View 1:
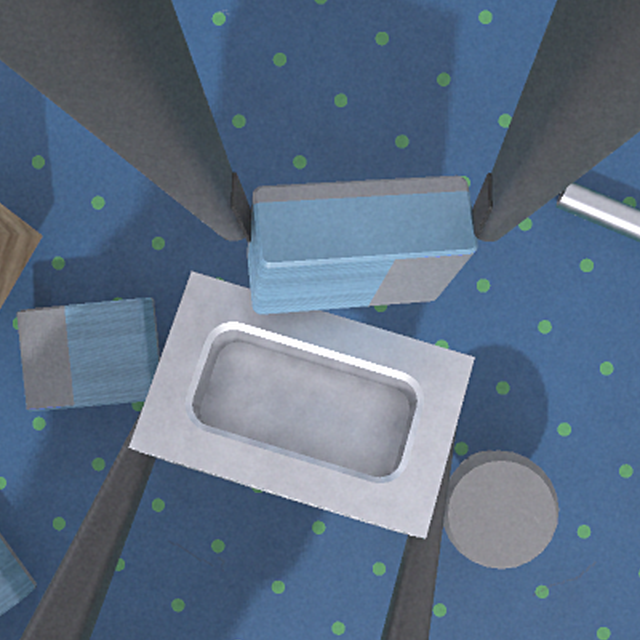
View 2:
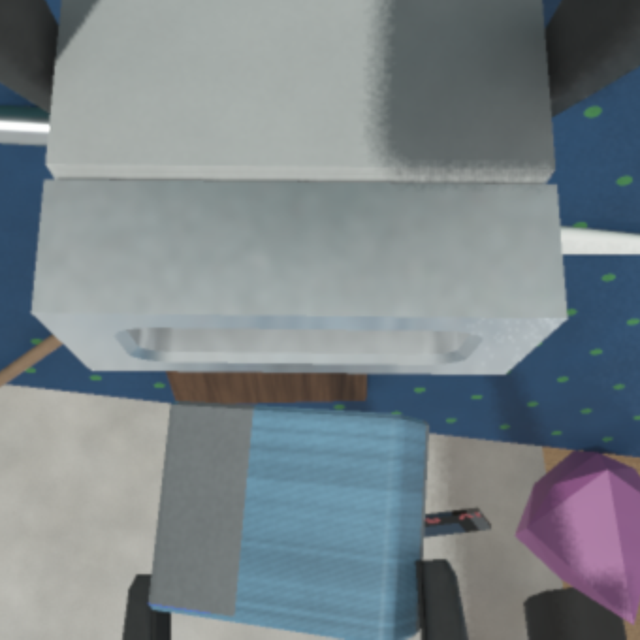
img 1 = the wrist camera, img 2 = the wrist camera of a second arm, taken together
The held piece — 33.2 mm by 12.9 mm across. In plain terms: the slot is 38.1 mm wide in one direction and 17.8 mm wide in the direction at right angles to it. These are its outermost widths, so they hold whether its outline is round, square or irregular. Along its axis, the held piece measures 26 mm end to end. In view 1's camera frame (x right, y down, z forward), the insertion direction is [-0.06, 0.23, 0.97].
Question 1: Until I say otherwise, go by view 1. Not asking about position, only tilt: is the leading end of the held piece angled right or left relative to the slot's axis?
left

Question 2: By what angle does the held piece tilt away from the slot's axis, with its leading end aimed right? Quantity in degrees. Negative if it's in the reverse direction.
-5

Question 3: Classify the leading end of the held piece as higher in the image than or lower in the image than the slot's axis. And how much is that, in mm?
22 mm higher

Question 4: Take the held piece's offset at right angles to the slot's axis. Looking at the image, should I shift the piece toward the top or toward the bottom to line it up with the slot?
Shift it toward the bottom of the image.

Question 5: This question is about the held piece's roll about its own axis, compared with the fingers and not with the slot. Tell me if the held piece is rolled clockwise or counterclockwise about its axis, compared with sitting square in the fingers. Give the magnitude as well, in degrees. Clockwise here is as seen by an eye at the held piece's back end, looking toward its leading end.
7° counterclockwise

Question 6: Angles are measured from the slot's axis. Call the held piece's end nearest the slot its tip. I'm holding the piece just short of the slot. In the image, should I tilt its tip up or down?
Up

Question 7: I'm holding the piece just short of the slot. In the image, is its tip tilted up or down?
Down

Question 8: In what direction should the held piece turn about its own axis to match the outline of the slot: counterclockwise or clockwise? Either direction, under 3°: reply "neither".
clockwise

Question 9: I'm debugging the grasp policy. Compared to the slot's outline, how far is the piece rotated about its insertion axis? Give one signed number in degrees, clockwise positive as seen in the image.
-23°

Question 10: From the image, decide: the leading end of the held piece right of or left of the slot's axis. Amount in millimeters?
6 mm right

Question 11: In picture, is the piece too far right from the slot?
Yes
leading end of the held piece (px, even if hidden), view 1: (343, 273)
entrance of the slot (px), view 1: (305, 401)
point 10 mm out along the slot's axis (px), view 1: (305, 394)
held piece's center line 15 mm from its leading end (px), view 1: (356, 244)
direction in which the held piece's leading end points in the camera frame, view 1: [-0.15, 0.28, 0.95]
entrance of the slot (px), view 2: (298, 347)
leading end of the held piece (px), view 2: (298, 410)
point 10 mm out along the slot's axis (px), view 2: (297, 437)
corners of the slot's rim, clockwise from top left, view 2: (118, 329), (478, 333), (454, 363), (141, 360)
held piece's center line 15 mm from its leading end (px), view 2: (288, 528)
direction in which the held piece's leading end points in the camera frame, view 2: [0.08, -0.96, 0.26]
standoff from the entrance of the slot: 4 mm
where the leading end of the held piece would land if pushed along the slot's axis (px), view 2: (298, 381)
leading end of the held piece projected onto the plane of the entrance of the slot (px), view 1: (342, 279)

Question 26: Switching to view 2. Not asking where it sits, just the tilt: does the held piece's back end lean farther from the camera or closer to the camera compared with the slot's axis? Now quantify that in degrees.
5° farther

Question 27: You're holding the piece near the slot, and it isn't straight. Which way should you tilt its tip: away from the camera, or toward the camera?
away

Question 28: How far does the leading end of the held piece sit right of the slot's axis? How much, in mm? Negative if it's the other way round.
0
